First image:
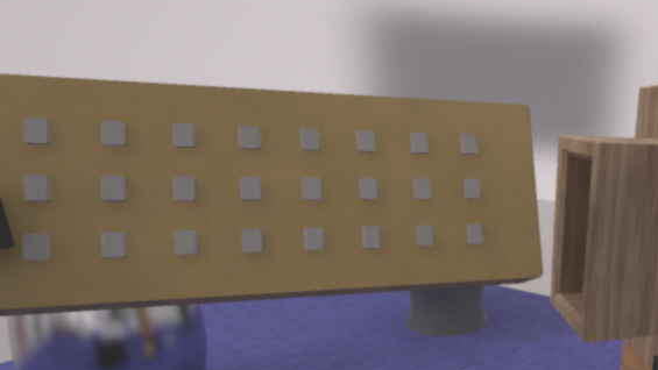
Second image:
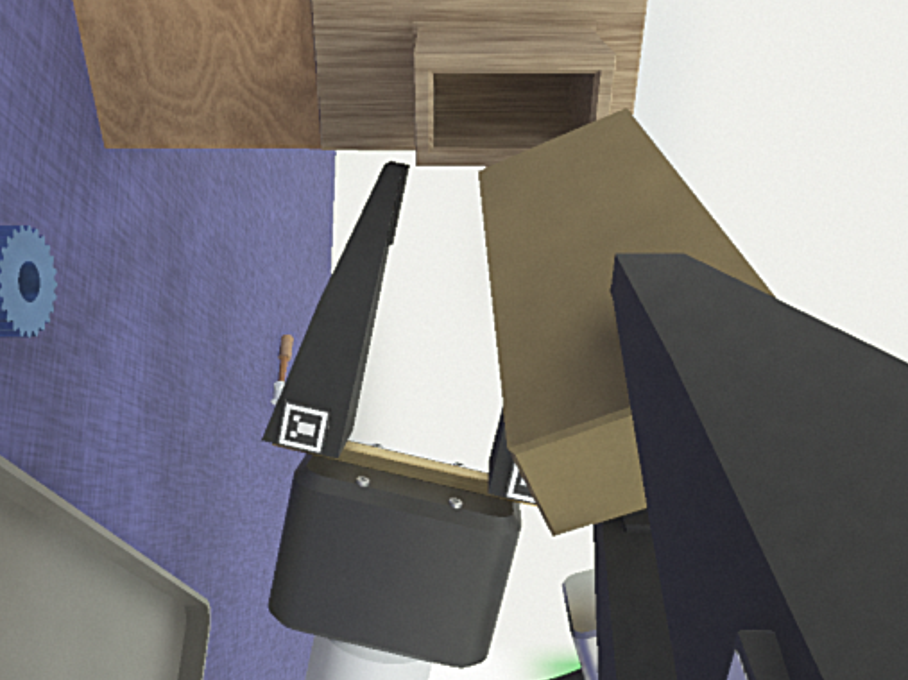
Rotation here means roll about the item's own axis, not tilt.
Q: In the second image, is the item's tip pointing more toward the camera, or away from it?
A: Away
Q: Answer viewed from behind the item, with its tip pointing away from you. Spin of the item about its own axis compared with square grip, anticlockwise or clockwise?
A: Anticlockwise
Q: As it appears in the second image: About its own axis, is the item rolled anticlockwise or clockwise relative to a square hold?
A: Anticlockwise
